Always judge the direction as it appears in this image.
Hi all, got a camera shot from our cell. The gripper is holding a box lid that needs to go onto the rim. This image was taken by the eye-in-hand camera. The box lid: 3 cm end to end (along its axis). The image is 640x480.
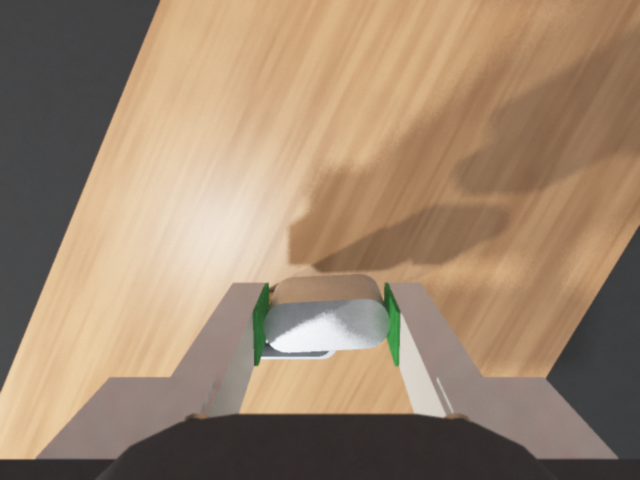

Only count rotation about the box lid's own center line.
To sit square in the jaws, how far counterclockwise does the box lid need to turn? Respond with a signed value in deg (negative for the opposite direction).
-3
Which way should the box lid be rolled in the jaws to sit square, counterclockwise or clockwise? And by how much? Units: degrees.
Clockwise, 3°
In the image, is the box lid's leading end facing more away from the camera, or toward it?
Away
